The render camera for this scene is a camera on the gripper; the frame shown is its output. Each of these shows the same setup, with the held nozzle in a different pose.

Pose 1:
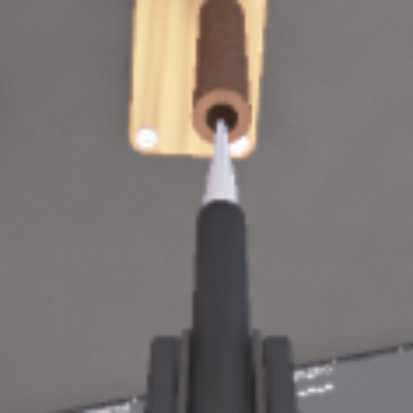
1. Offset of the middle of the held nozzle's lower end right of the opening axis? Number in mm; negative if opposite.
0
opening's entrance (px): (221, 118)

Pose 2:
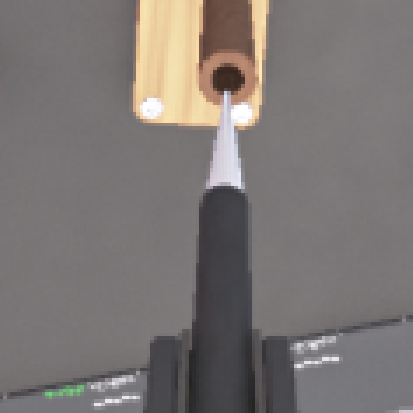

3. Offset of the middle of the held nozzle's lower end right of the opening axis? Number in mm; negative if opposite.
0
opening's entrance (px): (228, 79)

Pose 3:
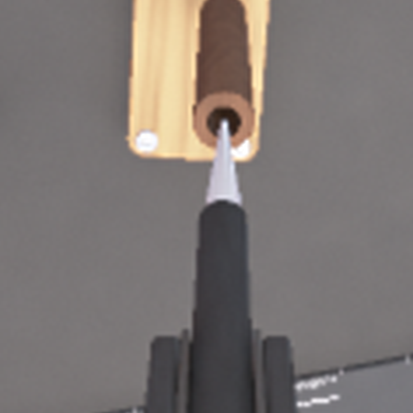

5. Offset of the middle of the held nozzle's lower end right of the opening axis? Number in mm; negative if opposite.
0
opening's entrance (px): (223, 122)
